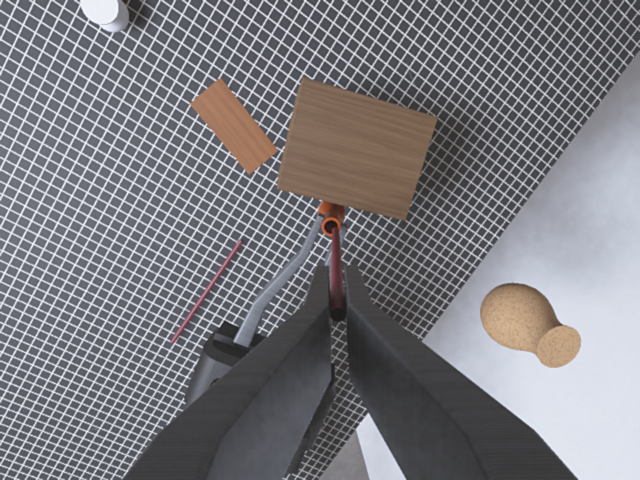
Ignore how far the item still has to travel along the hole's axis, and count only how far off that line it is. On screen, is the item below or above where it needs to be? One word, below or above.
below
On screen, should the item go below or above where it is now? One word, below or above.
above
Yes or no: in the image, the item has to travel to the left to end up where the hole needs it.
Yes
